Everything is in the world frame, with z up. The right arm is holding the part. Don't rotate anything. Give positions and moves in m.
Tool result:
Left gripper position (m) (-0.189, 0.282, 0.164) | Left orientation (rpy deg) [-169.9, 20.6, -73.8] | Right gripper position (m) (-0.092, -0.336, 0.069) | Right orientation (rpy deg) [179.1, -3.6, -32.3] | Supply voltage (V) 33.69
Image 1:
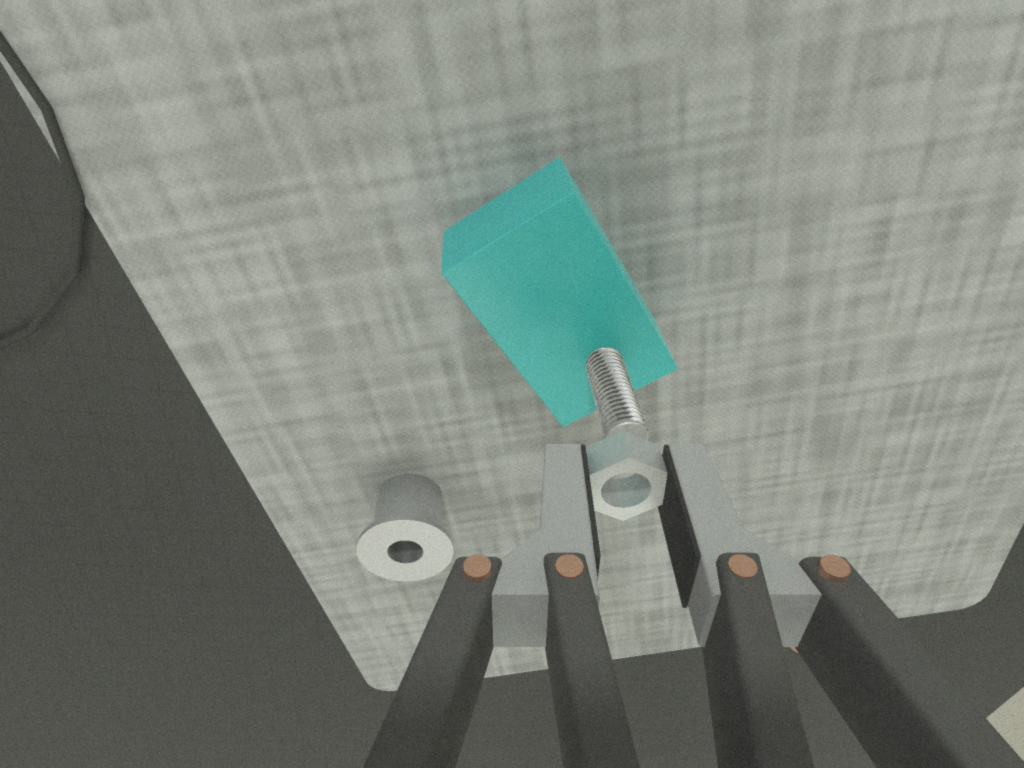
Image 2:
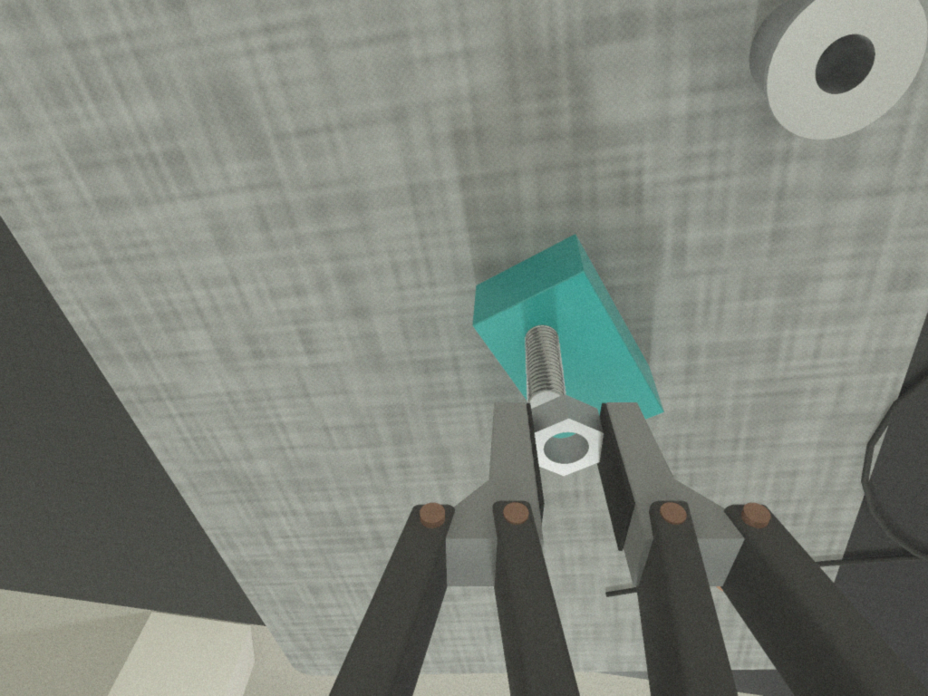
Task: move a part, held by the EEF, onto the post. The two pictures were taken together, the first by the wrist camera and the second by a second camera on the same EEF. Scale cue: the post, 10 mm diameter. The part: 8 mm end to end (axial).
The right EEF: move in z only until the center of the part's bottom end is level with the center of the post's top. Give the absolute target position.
(-0.092, -0.336, 0.062)
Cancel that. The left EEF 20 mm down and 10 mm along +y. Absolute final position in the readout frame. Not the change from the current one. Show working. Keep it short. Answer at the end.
Now at (-0.189, 0.282, 0.164)
Move by (0.000, 0.010, -0.020)
x: -0.189 + 0.000 = -0.189
y: 0.282 + 0.010 = 0.292
z: 0.164 - 0.020 = 0.144
Answer: (-0.189, 0.292, 0.144)
